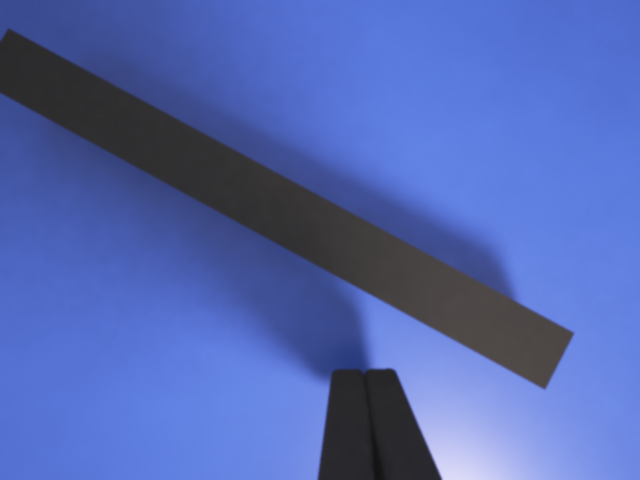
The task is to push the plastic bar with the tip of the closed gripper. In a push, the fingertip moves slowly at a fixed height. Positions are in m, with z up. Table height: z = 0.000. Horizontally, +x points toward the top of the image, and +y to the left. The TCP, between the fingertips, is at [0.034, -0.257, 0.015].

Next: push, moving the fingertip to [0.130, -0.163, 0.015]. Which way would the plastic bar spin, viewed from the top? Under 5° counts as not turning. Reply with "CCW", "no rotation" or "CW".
CW

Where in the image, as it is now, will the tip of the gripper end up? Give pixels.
[55, 76]
